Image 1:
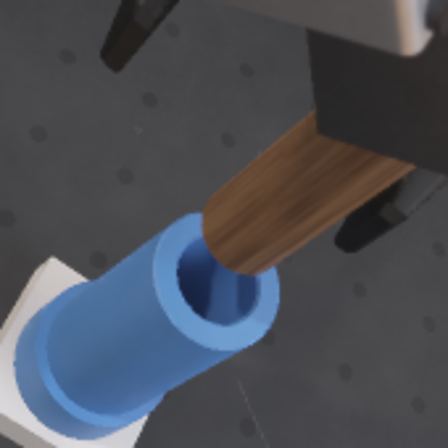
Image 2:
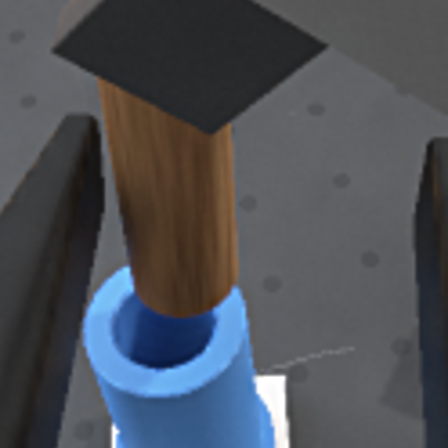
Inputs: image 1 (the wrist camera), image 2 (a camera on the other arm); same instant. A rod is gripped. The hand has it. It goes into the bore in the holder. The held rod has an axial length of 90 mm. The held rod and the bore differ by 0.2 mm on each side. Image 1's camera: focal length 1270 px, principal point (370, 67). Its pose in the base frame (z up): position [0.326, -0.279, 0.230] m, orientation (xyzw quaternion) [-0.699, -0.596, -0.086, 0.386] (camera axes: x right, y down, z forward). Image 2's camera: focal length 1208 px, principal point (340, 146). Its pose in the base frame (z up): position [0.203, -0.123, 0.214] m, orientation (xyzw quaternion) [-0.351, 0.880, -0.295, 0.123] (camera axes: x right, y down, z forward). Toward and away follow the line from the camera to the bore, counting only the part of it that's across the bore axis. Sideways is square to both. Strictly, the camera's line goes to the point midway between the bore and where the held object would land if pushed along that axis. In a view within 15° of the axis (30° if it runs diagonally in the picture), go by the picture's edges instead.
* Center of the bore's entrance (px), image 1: (219, 278)
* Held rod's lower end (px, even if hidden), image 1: (238, 234)
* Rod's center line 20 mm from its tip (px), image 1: (303, 184)
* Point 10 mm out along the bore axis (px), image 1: (251, 257)
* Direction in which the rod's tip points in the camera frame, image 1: [-0.53, 0.45, 0.72]
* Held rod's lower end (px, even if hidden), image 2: (185, 278)
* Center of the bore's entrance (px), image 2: (164, 321)
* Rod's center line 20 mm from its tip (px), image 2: (175, 188)
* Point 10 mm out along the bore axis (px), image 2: (155, 285)
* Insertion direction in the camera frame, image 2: [0.01, 0.60, 0.80]
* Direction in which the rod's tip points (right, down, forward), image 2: [-0.04, 0.63, 0.77]
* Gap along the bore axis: 12.3 mm
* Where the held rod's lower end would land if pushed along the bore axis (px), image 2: (195, 322)
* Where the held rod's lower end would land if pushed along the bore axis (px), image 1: (199, 260)
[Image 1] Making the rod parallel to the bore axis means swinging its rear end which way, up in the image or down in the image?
Down
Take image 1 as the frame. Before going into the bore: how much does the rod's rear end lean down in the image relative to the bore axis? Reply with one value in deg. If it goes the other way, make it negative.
-2
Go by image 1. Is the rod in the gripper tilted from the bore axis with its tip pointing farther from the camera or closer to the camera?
Farther
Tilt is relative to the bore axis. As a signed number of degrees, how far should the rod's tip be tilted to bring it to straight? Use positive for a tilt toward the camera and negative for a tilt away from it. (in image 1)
+3°
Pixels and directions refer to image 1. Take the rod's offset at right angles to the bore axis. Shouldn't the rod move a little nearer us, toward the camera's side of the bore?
No
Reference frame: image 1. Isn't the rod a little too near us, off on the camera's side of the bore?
Yes
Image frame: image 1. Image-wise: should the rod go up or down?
Down
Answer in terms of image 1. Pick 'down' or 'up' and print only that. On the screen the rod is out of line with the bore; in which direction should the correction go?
down
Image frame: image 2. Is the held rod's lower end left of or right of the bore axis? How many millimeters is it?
4.1 mm right
